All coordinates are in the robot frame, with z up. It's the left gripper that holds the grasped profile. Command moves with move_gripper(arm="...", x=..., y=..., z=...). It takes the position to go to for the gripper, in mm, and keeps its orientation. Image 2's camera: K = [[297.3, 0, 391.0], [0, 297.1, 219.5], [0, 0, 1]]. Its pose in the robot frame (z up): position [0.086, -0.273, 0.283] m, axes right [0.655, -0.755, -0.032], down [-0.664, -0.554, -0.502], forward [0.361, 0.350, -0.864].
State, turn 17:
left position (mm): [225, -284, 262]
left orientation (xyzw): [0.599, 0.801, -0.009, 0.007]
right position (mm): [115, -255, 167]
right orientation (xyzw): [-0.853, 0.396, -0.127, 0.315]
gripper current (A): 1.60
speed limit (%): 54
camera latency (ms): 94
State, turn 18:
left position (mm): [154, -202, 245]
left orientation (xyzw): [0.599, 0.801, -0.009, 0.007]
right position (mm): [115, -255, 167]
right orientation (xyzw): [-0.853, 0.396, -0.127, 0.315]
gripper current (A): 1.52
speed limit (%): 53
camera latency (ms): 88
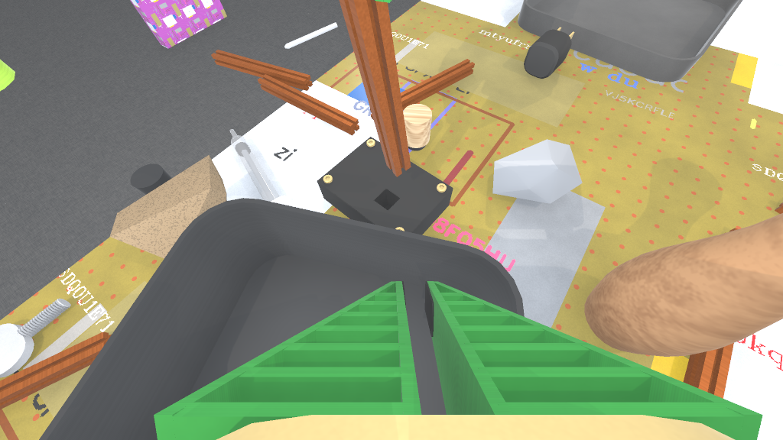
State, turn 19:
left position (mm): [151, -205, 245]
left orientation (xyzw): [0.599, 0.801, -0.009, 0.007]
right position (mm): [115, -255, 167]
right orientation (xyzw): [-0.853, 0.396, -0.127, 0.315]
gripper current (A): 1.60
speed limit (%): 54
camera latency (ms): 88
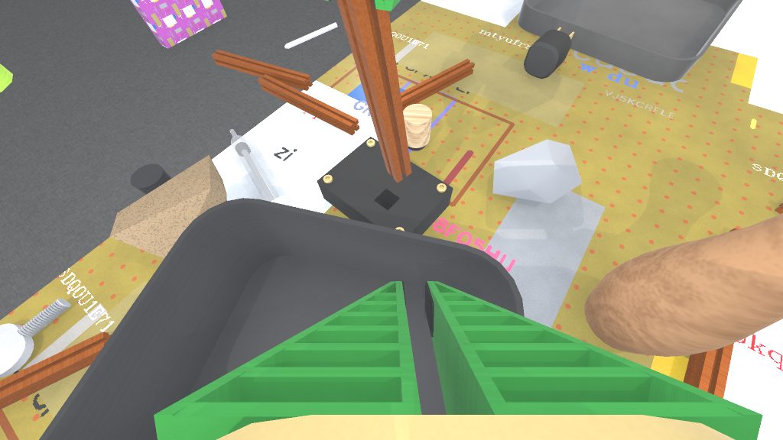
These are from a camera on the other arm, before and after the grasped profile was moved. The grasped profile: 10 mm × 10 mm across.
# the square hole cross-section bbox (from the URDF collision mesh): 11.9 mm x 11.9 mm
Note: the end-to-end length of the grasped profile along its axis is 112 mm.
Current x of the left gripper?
151 mm

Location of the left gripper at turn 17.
[225, -284, 262]

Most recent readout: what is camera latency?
88 ms

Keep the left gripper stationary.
move_gripper(arm="left", x=151, y=-205, z=245)
